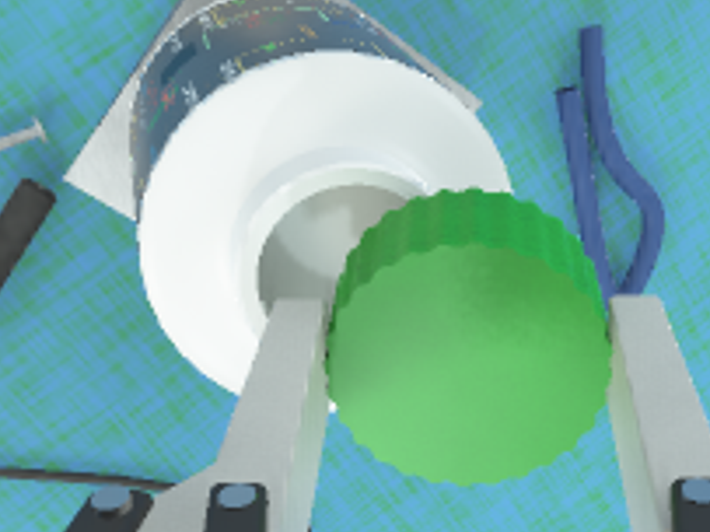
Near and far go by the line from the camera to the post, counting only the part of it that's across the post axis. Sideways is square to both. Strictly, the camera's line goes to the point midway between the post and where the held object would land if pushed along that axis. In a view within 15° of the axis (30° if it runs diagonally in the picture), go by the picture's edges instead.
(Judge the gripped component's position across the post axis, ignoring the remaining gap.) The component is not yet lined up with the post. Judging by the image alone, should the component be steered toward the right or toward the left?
Toward the left
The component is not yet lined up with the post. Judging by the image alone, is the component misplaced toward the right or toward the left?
Toward the right
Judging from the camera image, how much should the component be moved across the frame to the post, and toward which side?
14 mm toward the left
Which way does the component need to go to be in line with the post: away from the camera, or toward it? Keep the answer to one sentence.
It needs to go toward the camera.
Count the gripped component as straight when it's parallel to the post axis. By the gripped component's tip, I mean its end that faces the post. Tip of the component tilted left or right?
Right
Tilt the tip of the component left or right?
Left
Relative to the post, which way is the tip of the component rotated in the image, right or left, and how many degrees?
Right, 17 degrees
